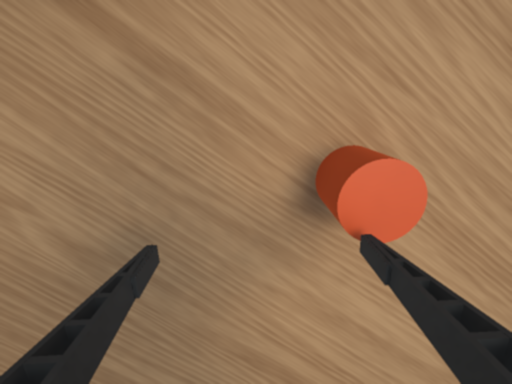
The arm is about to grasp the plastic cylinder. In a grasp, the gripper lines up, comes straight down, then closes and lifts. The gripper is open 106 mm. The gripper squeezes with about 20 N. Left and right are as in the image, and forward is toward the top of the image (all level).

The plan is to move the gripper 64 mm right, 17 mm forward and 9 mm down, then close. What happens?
It's held firmly, and lifts cleanly.

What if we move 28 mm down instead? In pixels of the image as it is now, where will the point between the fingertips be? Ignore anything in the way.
(257, 225)

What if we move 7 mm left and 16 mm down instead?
(247, 234)

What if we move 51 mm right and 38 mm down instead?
(334, 218)
